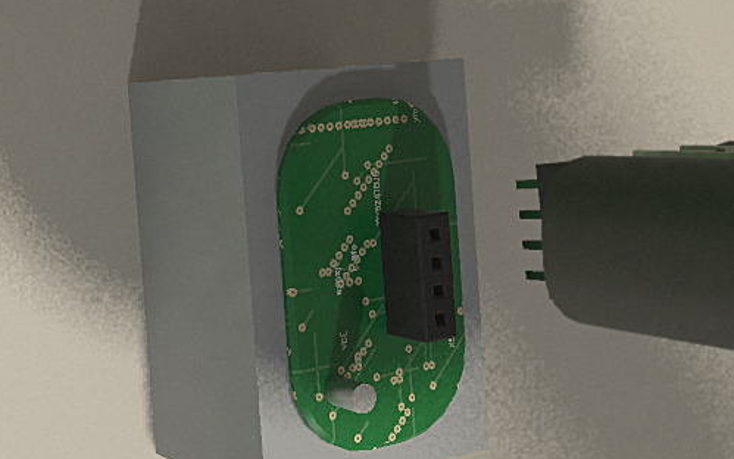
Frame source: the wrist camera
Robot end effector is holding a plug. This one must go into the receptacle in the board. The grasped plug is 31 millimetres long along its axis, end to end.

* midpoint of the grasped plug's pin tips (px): (524, 229)
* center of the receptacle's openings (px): (438, 277)
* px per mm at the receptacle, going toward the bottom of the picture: 8.2
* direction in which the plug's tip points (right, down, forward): [-0.28, 0.07, 0.96]
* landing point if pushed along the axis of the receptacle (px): (459, 223)
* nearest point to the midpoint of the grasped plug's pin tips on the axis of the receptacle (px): (503, 287)

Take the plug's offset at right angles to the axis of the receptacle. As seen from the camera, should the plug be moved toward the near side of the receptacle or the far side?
near

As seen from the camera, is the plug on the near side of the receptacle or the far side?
far

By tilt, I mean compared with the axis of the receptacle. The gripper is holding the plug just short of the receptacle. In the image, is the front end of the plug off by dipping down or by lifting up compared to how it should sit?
down

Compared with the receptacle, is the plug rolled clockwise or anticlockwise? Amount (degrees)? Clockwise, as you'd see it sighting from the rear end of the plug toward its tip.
clockwise, 1 degree

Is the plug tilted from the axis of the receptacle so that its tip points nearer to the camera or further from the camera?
further

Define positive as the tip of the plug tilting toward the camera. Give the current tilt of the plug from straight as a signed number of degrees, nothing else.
-12
